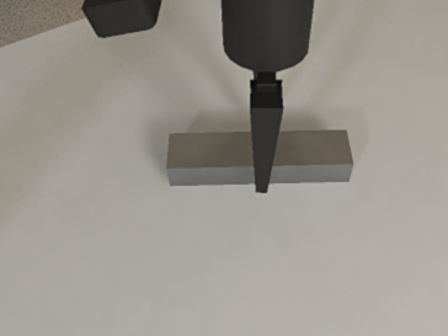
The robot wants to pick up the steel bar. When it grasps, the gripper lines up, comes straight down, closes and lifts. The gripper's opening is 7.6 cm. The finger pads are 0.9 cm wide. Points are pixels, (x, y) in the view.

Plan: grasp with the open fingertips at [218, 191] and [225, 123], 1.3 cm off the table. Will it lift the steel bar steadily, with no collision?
No
